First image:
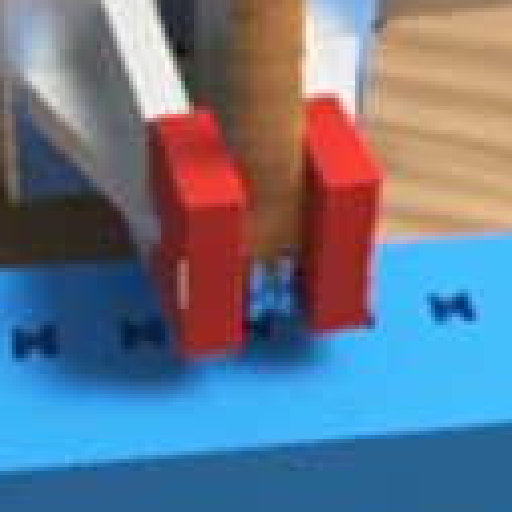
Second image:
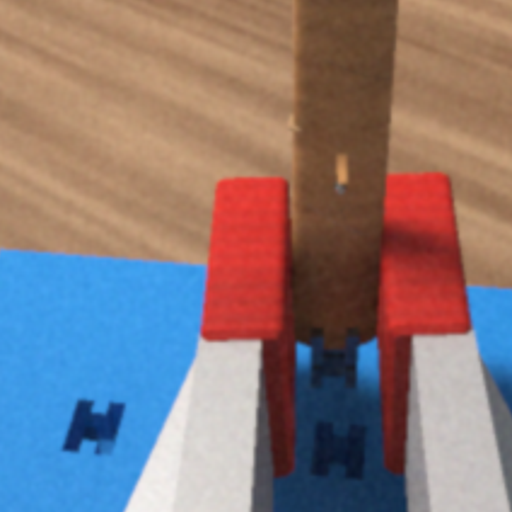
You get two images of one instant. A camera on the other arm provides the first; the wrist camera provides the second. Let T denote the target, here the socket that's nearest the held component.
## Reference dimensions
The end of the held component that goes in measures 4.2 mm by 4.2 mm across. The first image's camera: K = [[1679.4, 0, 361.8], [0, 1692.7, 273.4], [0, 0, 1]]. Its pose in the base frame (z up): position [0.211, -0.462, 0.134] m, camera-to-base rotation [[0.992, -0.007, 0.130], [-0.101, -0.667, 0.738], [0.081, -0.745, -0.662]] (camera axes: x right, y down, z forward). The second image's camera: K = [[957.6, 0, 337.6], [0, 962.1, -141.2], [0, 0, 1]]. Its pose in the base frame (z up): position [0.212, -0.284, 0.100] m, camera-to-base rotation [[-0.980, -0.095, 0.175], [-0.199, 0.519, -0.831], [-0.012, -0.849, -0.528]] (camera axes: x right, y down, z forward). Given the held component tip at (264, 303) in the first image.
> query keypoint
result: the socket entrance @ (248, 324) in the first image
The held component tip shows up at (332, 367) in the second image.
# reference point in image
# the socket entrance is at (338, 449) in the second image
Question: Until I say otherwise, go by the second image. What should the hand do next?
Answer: Swing the held component's tail end 2° left, pivoting on its lower end. Roll it 7° clockwise, as seen from its tail end. Shift the held component 3.9 mm closer to the camera. Then push it straight in.
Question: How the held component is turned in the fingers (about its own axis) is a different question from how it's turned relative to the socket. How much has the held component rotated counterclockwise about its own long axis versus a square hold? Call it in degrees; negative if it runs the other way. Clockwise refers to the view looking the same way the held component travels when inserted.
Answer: 0
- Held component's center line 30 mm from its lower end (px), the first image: (267, 68)
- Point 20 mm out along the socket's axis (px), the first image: (255, 180)
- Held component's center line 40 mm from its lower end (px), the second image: (345, 34)
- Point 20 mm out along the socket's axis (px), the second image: (336, 318)
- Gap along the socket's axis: 6.5 mm
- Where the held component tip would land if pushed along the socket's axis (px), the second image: (333, 406)
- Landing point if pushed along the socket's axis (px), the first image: (261, 348)
